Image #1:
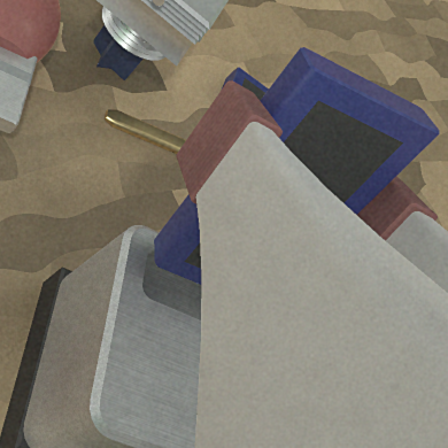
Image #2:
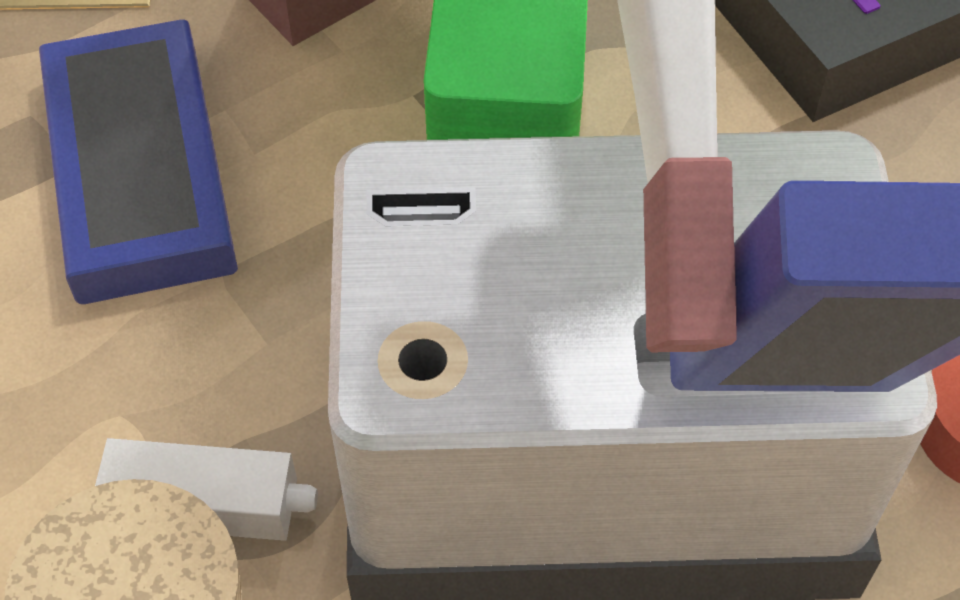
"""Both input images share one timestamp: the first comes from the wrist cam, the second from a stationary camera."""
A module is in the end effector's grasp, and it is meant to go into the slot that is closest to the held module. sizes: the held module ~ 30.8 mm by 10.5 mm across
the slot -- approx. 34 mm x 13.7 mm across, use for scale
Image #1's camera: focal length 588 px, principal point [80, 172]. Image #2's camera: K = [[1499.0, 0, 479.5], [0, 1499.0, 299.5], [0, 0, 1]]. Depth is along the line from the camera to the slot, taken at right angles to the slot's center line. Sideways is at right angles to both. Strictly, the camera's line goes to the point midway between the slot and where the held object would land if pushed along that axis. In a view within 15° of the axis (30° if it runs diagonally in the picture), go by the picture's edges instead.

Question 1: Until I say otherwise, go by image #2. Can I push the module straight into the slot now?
Not yet. Tilt the module's back end 10° left and 17° away from the camera, pivoting on its tip. Move the module 3.2 mm left and 2.3 mm away from the camera. Then guide it straight in.

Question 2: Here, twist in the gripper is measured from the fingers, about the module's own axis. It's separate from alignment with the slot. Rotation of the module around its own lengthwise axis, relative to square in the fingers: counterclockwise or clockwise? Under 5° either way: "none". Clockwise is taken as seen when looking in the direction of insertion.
none

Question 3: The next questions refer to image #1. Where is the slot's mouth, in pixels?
[201, 294]

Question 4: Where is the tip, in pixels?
[207, 273]

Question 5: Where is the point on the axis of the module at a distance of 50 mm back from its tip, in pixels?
[341, 122]

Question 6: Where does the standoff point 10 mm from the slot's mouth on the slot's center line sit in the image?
[226, 282]

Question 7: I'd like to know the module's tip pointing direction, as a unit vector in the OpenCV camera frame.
[-0.43, 0.71, 0.56]

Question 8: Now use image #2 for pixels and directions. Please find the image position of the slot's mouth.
[758, 350]

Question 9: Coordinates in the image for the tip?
[782, 353]

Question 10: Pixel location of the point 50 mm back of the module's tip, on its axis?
[908, 256]

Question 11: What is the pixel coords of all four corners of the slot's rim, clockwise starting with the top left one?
[631, 312], [871, 306], [889, 390], [640, 397]

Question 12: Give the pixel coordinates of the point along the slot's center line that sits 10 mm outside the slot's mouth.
[769, 312]

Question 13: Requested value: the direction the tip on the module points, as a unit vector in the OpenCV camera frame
[-0.06, 0.23, 0.97]

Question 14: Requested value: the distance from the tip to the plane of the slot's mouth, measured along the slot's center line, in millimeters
4.8 mm

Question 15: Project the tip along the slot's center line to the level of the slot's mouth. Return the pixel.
[776, 371]

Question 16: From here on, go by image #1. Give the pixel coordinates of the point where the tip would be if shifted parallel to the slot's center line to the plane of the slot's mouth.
[196, 279]

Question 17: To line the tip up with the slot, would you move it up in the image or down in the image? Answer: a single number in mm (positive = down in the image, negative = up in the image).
3.9
